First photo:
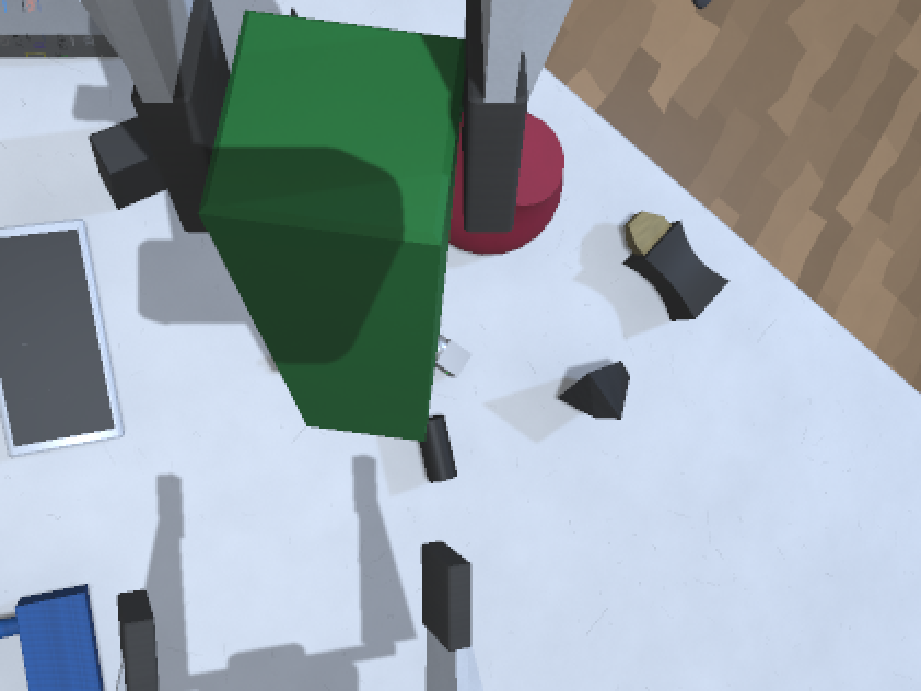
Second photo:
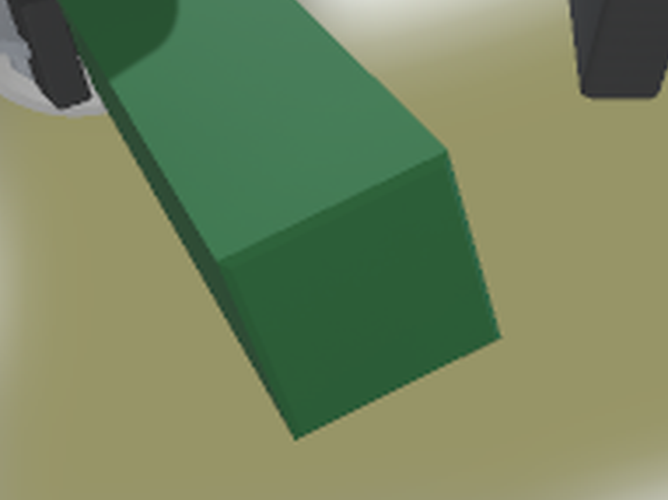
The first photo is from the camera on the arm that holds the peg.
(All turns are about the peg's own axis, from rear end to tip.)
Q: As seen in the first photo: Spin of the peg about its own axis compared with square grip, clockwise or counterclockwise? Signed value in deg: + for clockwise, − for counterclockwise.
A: 7
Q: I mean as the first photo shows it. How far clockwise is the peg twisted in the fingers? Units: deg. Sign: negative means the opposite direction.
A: 7
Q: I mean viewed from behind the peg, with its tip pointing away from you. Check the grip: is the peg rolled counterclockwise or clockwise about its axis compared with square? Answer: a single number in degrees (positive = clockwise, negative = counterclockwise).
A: 7
